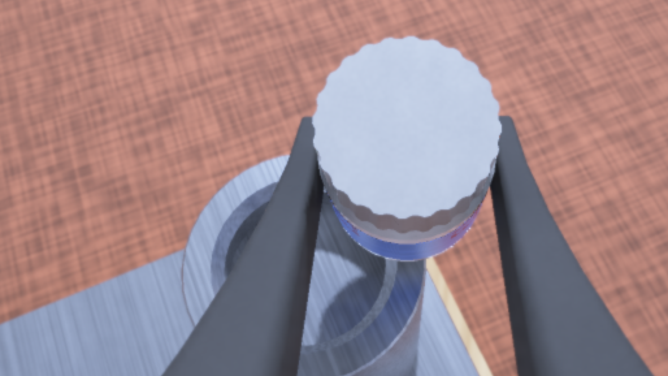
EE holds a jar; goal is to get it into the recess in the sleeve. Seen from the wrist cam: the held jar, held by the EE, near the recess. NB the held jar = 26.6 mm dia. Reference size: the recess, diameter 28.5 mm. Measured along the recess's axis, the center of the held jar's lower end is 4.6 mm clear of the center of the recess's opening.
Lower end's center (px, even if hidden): (407, 187)
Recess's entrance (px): (304, 260)
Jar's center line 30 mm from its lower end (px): (406, 143)
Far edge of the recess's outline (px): (300, 186)
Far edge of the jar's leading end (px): (400, 126)
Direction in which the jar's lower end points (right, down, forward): [0.00, 0.32, 0.95]
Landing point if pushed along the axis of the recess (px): (406, 197)
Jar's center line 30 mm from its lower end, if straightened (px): (410, 100)
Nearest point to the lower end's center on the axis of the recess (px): (302, 250)
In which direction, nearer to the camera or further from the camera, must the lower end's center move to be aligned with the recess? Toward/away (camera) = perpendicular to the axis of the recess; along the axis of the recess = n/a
Nearer
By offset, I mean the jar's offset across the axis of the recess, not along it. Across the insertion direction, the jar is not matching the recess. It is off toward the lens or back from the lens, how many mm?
Back from the lens, 10 mm.
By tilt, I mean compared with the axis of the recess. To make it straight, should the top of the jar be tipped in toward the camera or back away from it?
It should be tipped 13 degrees back away from the camera.
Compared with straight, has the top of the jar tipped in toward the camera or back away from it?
It has tipped 13 degrees in toward the camera.
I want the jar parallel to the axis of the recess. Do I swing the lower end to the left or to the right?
Left
